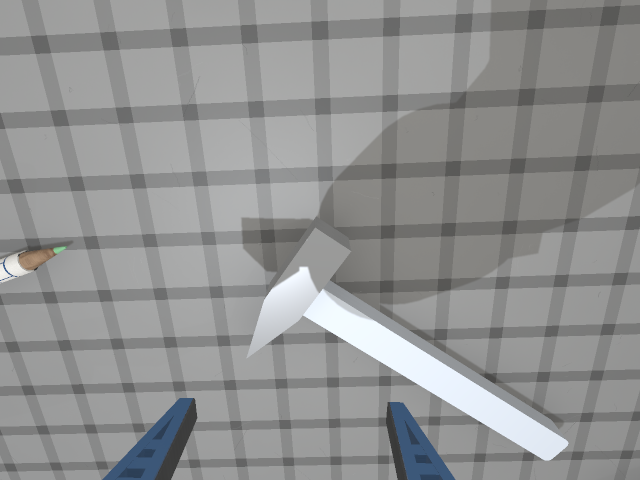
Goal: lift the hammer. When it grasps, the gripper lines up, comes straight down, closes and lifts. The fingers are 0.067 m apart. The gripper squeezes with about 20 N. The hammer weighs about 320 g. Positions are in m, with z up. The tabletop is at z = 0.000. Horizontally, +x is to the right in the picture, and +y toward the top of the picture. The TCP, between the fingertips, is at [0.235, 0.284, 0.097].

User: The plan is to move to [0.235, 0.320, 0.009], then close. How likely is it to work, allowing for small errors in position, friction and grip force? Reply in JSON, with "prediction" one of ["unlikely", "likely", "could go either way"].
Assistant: {"prediction": "could go either way"}

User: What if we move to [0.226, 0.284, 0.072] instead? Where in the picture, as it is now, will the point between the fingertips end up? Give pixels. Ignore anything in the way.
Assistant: [274, 364]

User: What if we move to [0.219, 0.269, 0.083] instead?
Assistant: [254, 413]
